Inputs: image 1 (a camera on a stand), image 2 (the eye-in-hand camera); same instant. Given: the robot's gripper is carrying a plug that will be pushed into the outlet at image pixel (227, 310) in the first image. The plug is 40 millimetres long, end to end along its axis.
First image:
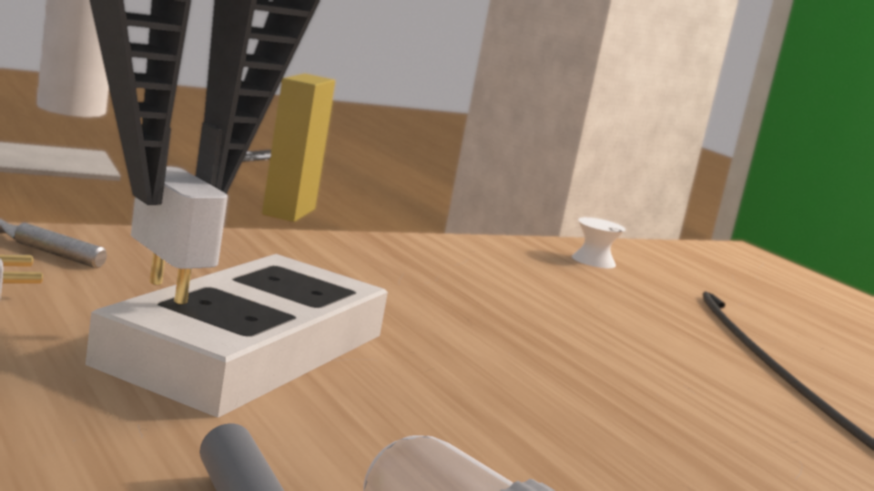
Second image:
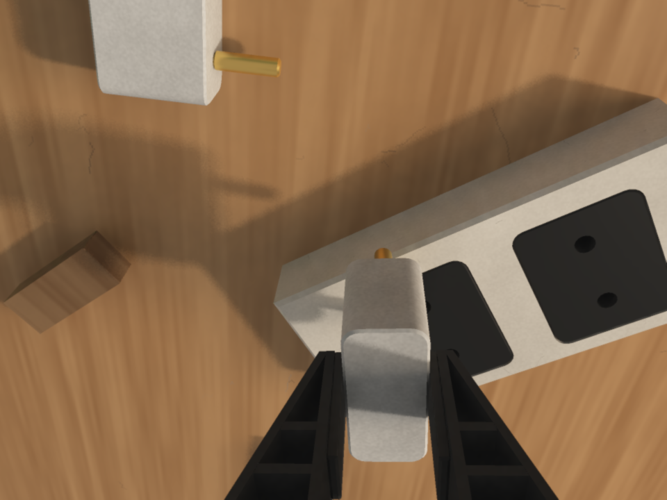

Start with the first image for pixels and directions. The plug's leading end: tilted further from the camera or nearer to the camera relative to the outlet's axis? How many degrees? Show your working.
If it were straight, the plug would be seen about 71° from end-on
It's seen about 71° from end-on
Its tail end leans 71 - 71 = 0°
So: 0°
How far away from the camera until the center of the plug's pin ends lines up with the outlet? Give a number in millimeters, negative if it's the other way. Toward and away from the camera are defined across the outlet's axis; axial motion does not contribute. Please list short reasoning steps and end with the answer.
The first image: leading end at [167, 292], outlet at [227, 310]
The second image: leading end at [383, 285], outlet at [436, 332]
Let g be the gap along the axis, d the offset away from the first image's camera, and s the offset to the right in the first image
s ≈ -20.5 mm
In the first image it looks 3.4 mm out along the axis: 0.94 g + 0.34 d + 0.01 s = 3.4
In the second image it looks -13.3 mm out along the axis: 0.65 g - 0.6 d + 0.46 s = -13.3
Solving: g = 1.1 mm, d = 7.6 mm
So: -7.6
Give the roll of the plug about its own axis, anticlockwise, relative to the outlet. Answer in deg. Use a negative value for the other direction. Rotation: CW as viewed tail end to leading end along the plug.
-26
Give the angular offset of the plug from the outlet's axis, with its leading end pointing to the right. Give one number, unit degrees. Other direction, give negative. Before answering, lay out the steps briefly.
Leading end at [167, 292]
30 mm back along its center line: [178, 209]
If it were straight, that would be at [178, 209]
The difference has a component of 0.0 px to the left
At about 3.06 px/mm, that's 0.0 / 3.06 = 0.0 mm
Its tail end leans asin(0.0 / 30) = 0° that way
So: 0
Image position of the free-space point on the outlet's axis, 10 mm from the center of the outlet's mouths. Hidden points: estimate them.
[231, 282]
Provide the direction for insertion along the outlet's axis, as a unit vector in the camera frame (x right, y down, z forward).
[-0.18, 0.95, 0.25]
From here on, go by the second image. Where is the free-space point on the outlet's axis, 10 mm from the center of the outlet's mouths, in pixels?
[439, 357]
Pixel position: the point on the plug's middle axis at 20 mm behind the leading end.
[385, 336]
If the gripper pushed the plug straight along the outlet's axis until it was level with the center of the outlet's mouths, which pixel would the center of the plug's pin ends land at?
[383, 282]
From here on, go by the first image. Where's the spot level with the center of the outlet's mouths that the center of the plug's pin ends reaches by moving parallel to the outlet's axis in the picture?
[167, 295]
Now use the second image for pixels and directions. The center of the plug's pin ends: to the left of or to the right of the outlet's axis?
left
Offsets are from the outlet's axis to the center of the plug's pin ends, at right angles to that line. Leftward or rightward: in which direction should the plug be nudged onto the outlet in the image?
Rightward
